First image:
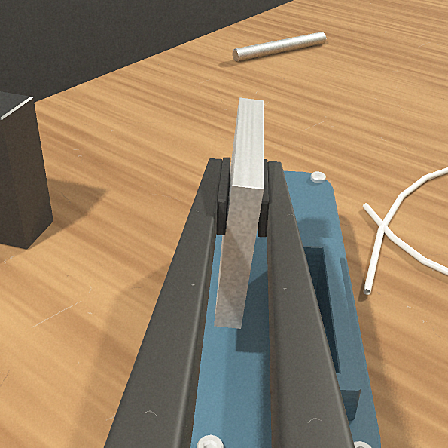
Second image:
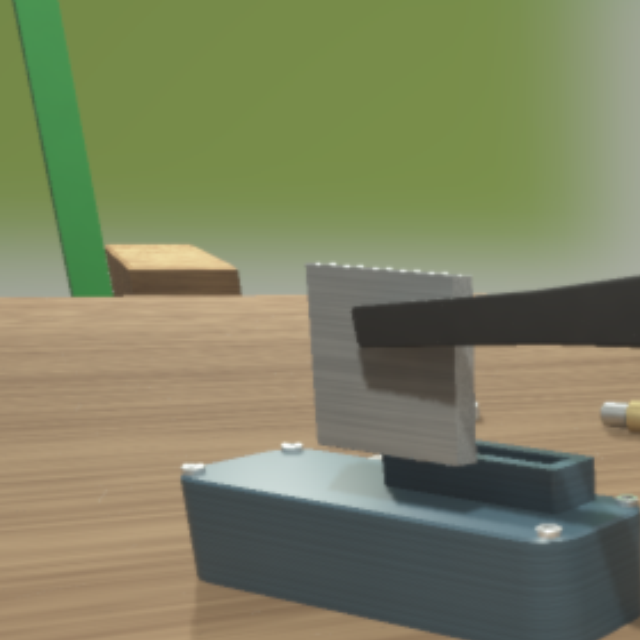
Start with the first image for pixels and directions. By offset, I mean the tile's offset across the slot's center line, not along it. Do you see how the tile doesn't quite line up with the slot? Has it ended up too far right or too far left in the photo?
It's ended up too far left.
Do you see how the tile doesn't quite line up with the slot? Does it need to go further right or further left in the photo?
It needs to go further right.
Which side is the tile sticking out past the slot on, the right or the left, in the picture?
left
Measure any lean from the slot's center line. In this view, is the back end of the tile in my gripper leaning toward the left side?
No
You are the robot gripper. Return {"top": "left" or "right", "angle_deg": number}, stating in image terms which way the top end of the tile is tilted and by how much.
{"top": "right", "angle_deg": 4}
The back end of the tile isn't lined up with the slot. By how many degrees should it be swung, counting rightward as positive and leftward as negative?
-4°
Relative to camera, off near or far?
Far
